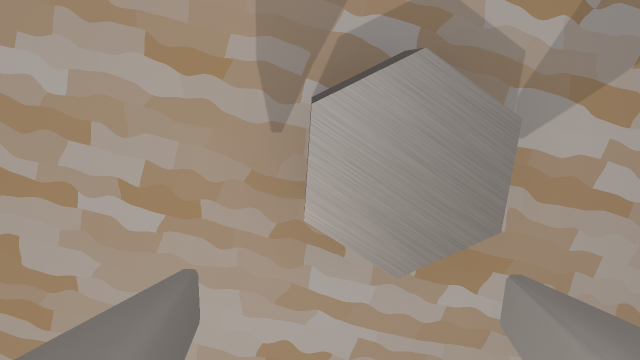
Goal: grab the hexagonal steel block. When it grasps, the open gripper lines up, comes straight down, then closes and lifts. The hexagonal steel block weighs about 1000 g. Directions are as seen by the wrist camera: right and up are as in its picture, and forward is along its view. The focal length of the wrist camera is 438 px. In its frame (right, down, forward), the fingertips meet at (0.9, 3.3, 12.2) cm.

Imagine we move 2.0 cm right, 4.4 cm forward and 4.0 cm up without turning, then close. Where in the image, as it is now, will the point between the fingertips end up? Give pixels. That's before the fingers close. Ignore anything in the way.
(395, 162)

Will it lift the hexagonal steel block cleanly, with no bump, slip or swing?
Yes.
